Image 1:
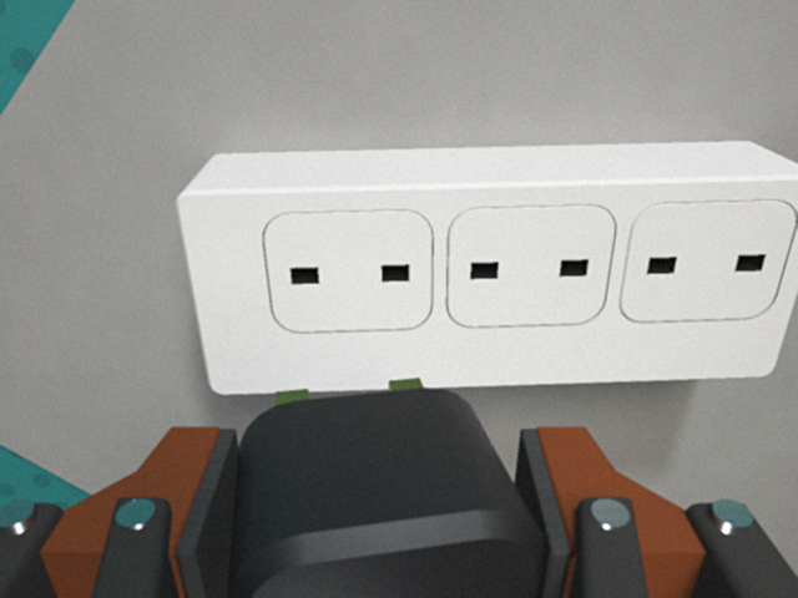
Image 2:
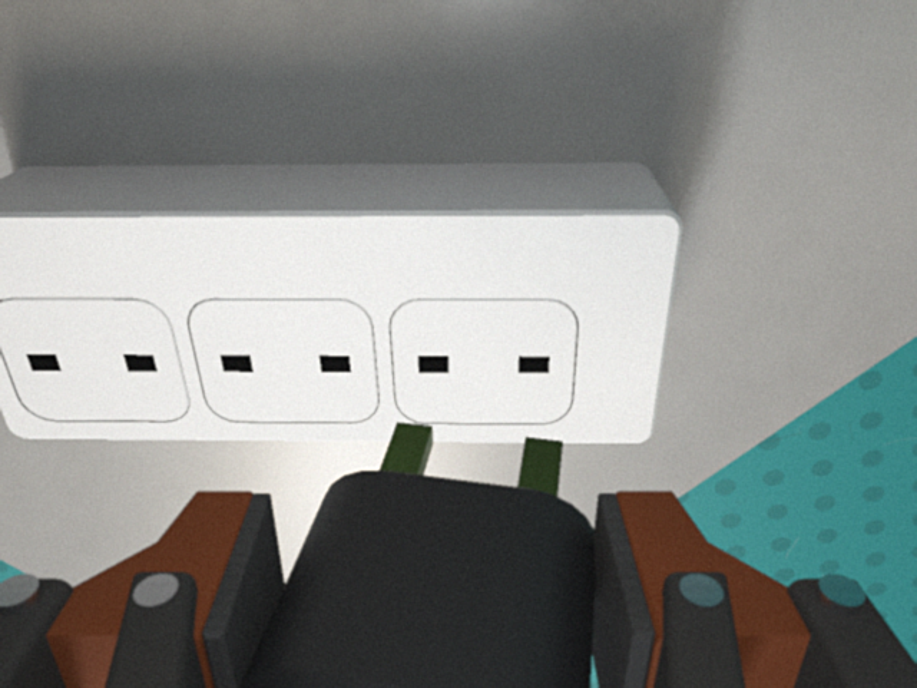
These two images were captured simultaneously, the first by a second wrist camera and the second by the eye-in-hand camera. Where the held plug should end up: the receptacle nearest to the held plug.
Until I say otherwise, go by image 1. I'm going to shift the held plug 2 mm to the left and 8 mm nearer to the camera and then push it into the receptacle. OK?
Not yet. Swing the held plug's tail end 7.9° to the left and 6.5° further from the camera, pivoting on its leading end. Then make that move, and push it straight in.
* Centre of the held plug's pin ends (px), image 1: (349, 392)
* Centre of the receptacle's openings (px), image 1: (350, 274)
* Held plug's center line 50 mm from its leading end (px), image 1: (392, 587)
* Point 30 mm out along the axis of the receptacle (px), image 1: (345, 337)
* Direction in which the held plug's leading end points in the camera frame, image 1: [-0.18, -0.36, 0.91]
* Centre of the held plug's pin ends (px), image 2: (479, 437)
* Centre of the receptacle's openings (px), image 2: (483, 364)
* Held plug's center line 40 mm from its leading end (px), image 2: (429, 651)
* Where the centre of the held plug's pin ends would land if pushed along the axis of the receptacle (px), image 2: (480, 331)
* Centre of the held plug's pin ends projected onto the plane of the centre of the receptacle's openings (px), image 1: (354, 304)
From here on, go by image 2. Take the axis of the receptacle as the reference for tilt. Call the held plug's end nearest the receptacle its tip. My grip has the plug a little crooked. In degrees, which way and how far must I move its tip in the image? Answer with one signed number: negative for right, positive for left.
8.5°
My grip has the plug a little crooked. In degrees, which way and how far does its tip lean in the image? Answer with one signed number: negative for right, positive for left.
-8.5°
